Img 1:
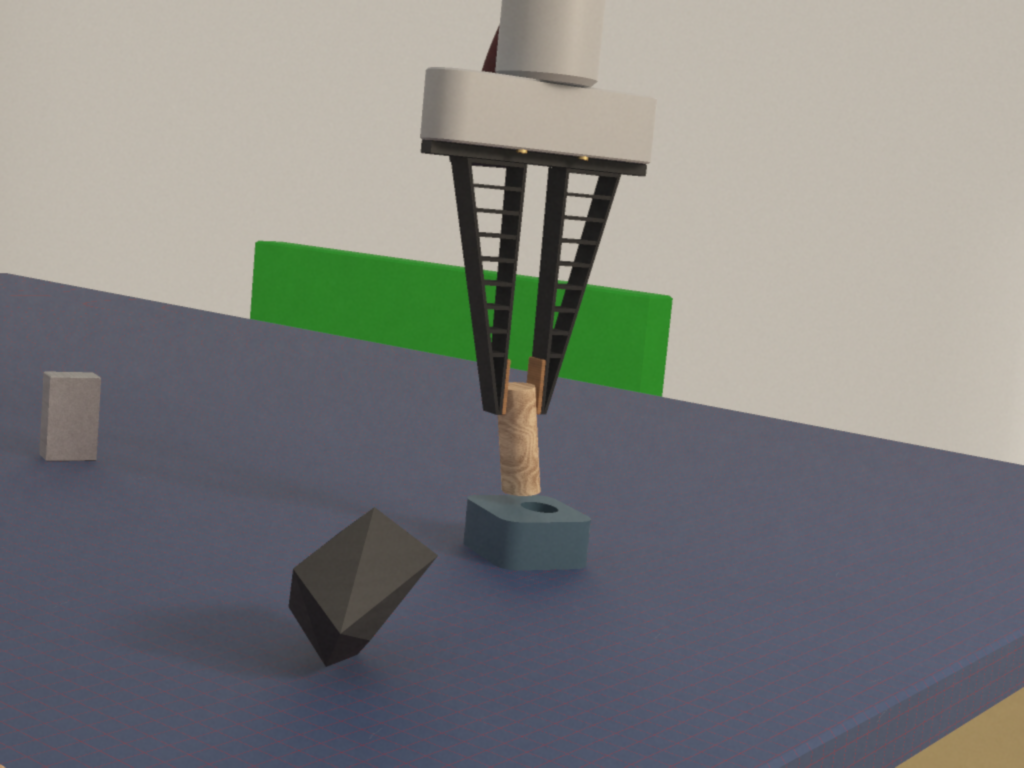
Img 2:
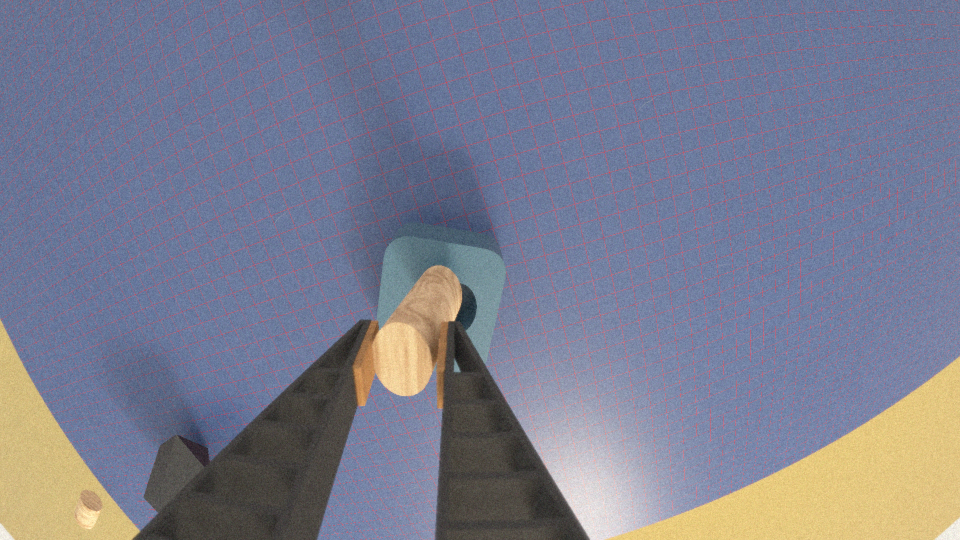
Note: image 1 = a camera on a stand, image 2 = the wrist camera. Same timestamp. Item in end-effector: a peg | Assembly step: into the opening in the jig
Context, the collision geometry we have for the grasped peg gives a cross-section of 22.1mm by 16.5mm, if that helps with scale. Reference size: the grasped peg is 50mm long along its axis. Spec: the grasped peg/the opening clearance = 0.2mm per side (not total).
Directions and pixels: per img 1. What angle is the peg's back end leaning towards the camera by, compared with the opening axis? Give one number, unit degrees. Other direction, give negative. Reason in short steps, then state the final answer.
If it were straight, the peg would be seen about 78° from end-on
It's seen about 75° from end-on
Its back end leans 78 - 75 = 3° towards the camera, so its tip points away from the camera
=> 3
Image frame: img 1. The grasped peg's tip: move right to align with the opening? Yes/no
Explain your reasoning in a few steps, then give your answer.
Tip at (520, 490), opening at (539, 507)
Gap along the axis ≈ 6.4 mm
Pushed straight in, it lands at (519, 503)
Its miss has a component of 20.0 px left
Scale that way ≈ 2.11 px/mm
Offset = 20.0 / 2.11 = 9.5 mm
=> Yes
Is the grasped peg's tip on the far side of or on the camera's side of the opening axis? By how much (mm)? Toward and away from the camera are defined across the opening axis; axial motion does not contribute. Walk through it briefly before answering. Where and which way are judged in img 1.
Img 1: tip at (520, 490), opening at (539, 507)
Img 2: tip at (439, 294), opening at (454, 309)
Let g be the gap along the axis, d the offset away from img 1's camera, and s the offset to the right in img 1
s ≈ -9.5 mm
In img 1 it looks 7.1 mm out along the axis: 0.98 g + 0.21 d = 7.1
In img 2 it looks -5.3 mm out along the axis: 0.41 g - 0.76 d + 0.5 s = -5.3
Solving: g = 6.4 mm, d = 4.2 mm
=> Far side, 4.2 mm
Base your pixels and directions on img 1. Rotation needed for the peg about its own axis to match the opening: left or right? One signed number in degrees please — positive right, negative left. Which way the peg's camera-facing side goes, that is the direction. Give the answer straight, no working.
-9
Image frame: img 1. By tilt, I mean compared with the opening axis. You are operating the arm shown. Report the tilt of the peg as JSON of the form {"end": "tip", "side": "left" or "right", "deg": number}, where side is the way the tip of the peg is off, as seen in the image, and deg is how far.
{"end": "tip", "side": "right", "deg": 8}
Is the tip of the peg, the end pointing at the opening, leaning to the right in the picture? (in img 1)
Yes
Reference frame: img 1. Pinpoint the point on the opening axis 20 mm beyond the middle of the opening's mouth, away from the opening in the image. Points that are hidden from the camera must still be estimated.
(543, 465)
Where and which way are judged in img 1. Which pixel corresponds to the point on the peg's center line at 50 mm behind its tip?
(515, 387)
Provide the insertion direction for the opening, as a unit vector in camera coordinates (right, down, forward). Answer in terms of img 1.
[-0.09, 0.99, 0.13]
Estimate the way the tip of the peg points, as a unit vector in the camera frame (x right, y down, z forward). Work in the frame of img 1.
[0.05, 0.98, 0.19]
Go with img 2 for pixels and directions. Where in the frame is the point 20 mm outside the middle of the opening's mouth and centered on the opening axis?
(453, 333)
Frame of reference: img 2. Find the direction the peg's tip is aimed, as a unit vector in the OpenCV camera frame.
[0.13, -0.30, 0.95]
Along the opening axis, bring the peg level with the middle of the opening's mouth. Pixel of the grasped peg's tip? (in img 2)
(440, 288)
